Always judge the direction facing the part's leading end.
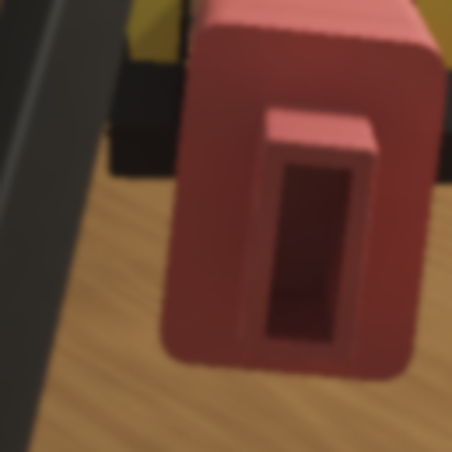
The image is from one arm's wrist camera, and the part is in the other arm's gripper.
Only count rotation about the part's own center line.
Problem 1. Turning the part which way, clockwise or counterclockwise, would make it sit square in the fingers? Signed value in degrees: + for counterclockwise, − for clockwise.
5
